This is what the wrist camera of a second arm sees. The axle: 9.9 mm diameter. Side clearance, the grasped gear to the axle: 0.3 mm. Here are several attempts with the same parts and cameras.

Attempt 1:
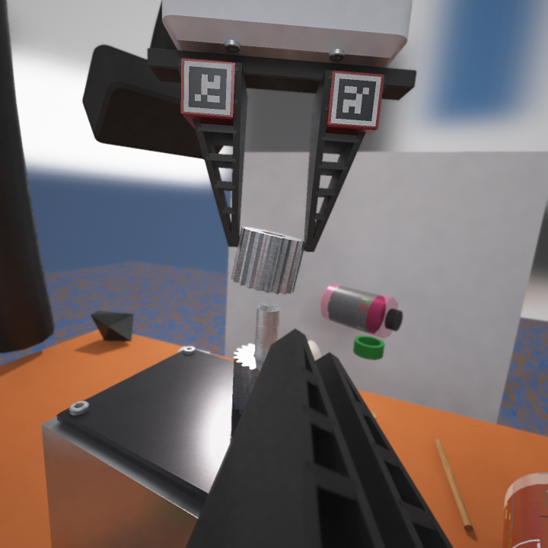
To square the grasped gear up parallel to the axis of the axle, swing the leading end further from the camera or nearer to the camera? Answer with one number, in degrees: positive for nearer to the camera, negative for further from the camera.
0

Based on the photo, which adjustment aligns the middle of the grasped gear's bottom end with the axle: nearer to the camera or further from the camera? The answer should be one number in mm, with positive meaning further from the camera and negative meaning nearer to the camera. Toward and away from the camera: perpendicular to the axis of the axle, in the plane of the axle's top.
-3.6
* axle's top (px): (269, 304)
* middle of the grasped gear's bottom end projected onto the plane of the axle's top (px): (261, 301)

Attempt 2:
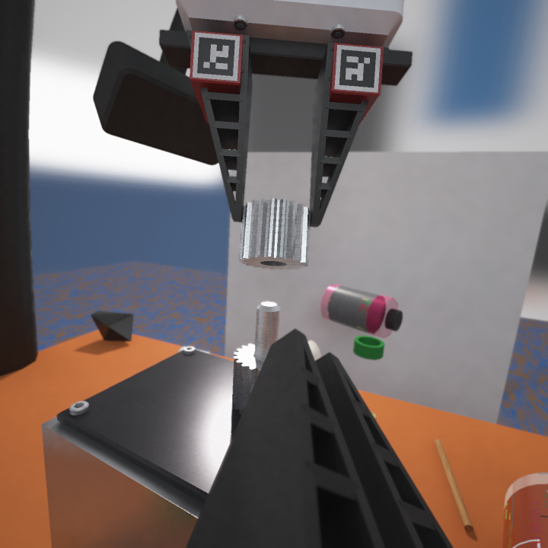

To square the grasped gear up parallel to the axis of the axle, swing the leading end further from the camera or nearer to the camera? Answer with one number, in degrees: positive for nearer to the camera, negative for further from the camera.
-20

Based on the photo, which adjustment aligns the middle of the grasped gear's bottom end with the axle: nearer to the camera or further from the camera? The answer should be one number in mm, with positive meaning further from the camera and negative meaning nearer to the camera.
4.6
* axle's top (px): (269, 304)
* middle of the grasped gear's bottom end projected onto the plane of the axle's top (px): (270, 307)

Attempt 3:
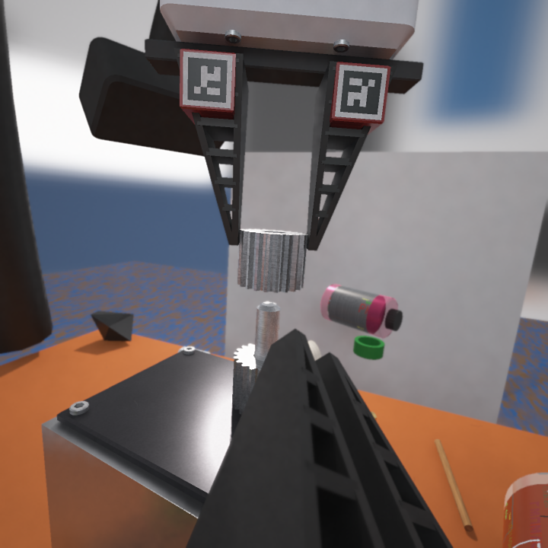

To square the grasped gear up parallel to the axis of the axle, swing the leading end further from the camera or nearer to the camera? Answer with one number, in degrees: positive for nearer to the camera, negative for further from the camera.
0

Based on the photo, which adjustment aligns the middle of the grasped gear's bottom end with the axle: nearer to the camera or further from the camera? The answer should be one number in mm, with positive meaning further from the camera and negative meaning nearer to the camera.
0.0
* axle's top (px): (269, 304)
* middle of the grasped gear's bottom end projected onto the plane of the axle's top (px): (269, 304)

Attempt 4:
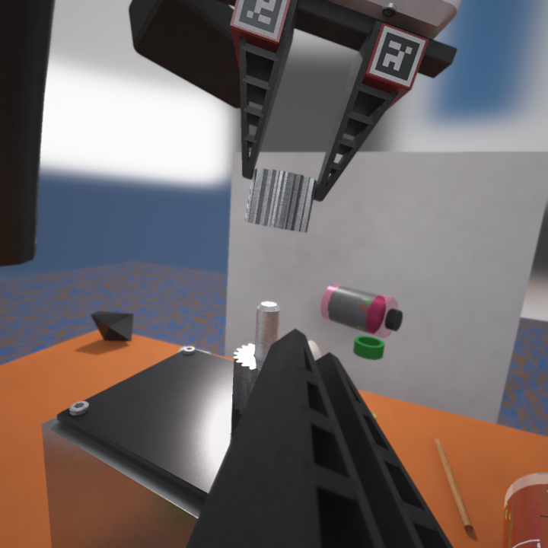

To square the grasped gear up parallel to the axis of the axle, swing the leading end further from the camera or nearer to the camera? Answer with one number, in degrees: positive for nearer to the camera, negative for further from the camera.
0

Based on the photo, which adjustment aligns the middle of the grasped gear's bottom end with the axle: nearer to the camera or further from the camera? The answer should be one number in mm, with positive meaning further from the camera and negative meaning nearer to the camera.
-10.8
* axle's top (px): (269, 304)
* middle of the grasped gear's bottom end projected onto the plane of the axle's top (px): (271, 297)

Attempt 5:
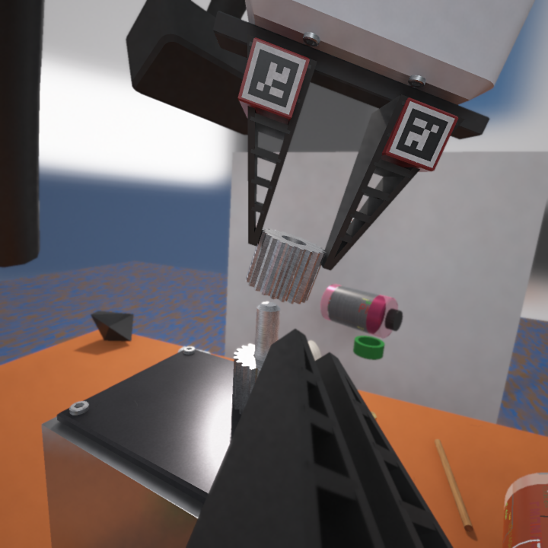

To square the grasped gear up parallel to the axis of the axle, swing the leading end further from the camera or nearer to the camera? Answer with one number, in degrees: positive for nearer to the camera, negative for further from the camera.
6

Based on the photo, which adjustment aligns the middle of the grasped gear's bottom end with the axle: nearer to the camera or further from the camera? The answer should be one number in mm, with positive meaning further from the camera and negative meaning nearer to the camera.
-1.7
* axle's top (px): (269, 304)
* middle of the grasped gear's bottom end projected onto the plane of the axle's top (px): (275, 303)

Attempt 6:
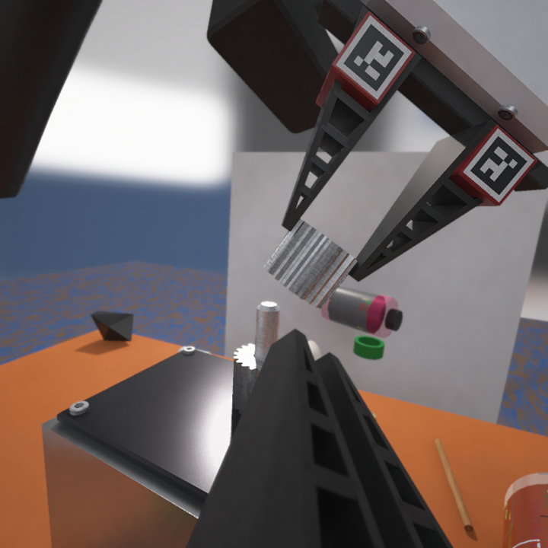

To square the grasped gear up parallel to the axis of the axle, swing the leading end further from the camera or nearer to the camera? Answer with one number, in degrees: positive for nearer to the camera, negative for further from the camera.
-2

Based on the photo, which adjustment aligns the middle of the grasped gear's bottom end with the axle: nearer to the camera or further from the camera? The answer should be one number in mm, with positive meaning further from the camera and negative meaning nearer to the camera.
10.5
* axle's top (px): (269, 304)
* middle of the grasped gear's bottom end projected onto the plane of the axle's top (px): (290, 313)

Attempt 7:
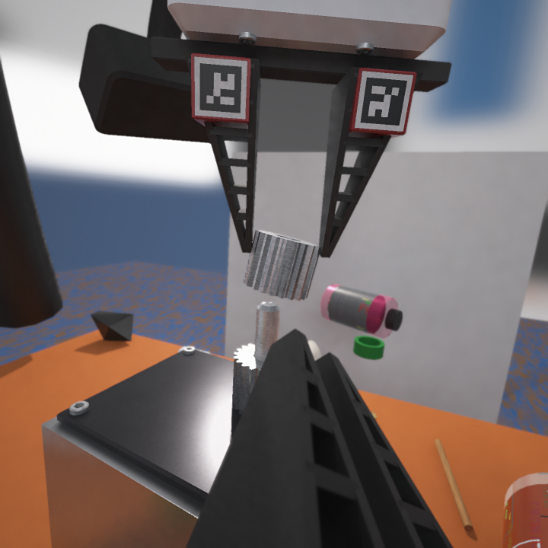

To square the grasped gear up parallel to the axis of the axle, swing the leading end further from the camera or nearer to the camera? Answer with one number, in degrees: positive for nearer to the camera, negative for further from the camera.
-1

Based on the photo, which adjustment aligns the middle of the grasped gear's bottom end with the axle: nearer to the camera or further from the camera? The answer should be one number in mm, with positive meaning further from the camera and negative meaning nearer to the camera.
0.2
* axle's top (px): (269, 304)
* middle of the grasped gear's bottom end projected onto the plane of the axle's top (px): (274, 304)
